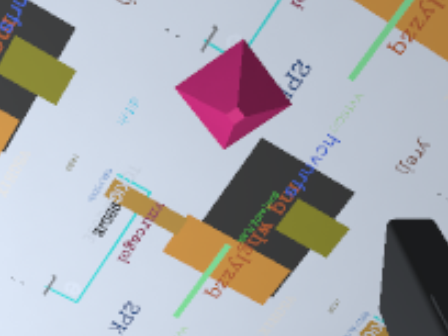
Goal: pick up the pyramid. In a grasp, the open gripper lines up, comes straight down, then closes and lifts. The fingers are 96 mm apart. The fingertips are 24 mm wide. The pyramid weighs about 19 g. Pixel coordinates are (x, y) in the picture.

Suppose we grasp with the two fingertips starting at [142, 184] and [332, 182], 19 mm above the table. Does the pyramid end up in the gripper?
No
